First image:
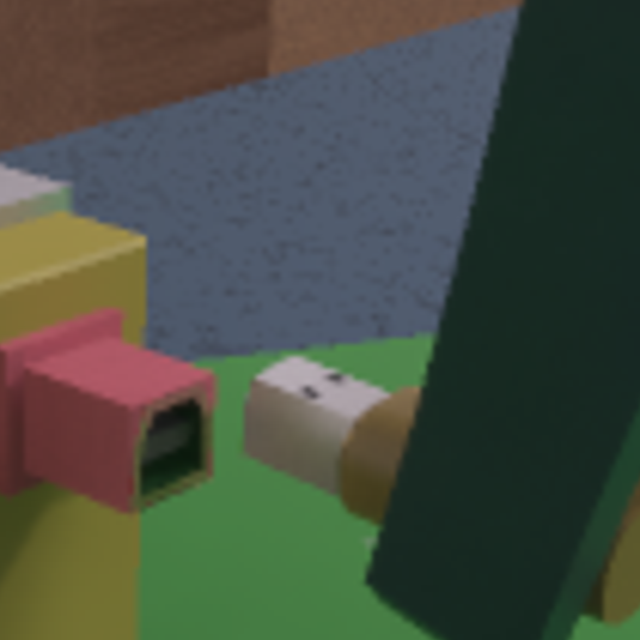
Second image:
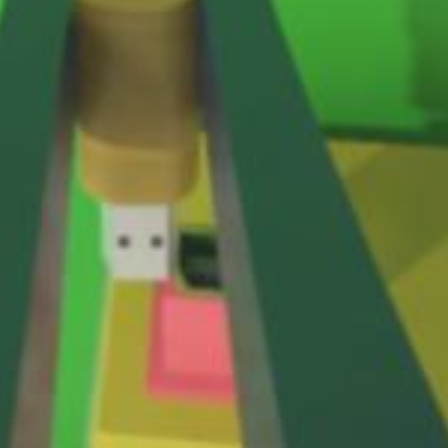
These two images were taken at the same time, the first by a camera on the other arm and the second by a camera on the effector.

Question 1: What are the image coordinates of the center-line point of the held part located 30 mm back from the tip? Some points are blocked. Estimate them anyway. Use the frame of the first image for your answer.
(566, 525)

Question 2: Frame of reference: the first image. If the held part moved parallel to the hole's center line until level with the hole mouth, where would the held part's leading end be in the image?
(234, 388)

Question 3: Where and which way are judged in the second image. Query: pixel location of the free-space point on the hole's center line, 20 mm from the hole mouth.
(217, 133)

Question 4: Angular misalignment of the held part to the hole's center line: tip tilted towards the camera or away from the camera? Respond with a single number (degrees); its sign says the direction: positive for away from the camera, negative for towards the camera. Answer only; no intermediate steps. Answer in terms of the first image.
-1

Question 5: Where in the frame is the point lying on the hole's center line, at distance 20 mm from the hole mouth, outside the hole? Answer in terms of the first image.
(359, 515)

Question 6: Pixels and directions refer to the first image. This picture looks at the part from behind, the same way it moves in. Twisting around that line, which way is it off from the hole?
Counterclockwise.

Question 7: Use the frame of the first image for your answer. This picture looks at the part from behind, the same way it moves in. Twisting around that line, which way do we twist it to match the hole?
Clockwise.

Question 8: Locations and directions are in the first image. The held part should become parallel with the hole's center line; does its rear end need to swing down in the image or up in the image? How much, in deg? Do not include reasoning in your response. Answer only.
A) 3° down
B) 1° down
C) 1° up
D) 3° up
D

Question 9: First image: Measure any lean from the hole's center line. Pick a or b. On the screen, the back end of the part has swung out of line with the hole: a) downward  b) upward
a

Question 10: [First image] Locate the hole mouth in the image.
(173, 444)

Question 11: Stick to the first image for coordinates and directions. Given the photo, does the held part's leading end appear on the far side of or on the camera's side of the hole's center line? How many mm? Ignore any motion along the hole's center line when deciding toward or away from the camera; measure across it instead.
Far side, 5.7 mm

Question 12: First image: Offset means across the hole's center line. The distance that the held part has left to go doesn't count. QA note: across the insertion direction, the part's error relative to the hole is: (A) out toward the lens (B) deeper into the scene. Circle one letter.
B

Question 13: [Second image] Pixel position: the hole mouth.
(214, 261)

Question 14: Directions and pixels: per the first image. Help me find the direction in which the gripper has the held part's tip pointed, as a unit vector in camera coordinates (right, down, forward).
[-0.72, -0.33, 0.61]

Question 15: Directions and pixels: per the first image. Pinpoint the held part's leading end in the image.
(270, 401)

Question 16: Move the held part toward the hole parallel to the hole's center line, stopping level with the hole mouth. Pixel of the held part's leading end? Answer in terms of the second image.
(140, 278)

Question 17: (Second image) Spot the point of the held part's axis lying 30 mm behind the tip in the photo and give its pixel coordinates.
(137, 34)

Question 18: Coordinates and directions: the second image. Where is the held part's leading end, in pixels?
(140, 253)

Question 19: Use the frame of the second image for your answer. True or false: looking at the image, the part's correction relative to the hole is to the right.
True

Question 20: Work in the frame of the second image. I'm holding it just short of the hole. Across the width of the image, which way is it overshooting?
To the left.
